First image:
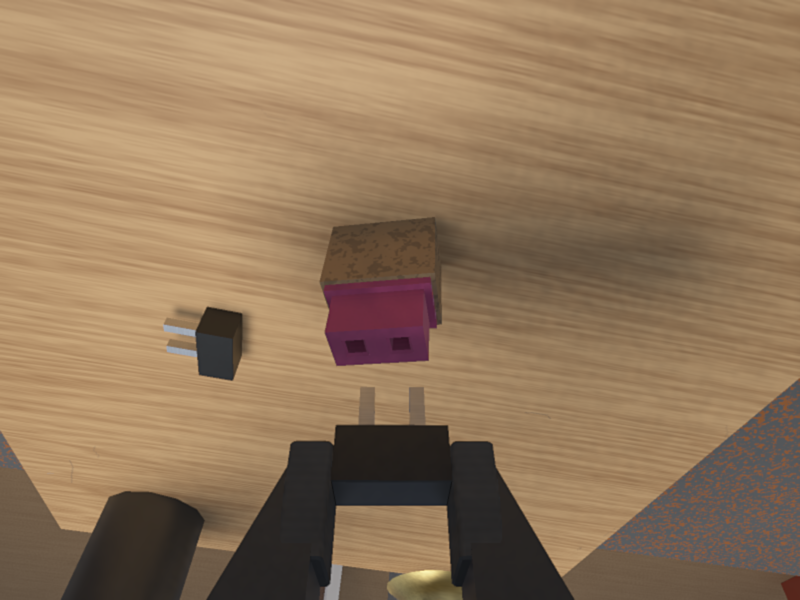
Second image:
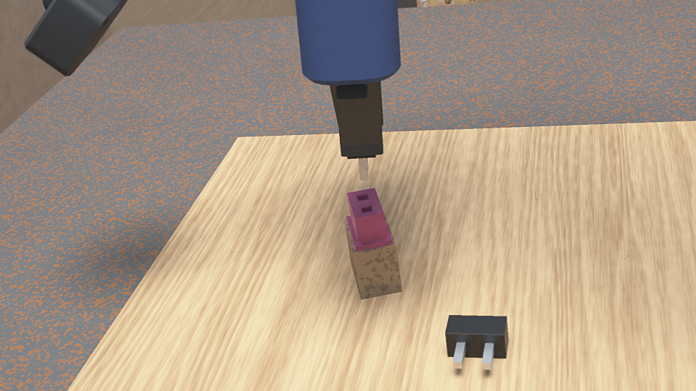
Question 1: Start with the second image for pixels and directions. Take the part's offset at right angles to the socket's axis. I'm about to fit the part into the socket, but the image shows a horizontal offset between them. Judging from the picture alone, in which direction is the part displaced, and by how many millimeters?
Right, 1.6 mm.
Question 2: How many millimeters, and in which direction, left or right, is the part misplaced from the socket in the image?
1.6 mm, right
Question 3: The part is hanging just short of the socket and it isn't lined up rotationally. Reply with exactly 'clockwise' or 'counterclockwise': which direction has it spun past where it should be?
clockwise
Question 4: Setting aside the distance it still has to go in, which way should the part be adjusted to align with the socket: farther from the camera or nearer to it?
Nearer
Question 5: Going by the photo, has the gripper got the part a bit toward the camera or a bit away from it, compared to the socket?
A bit away from the camera, 4.6 mm.
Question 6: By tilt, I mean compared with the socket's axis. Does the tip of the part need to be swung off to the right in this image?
Yes.
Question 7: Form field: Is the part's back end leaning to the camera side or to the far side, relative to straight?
The back end leans 3.1° to the far side.
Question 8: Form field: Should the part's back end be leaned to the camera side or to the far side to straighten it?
The back end should be leaned 3.1° to the camera side.
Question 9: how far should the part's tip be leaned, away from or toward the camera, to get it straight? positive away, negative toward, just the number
+3.1°
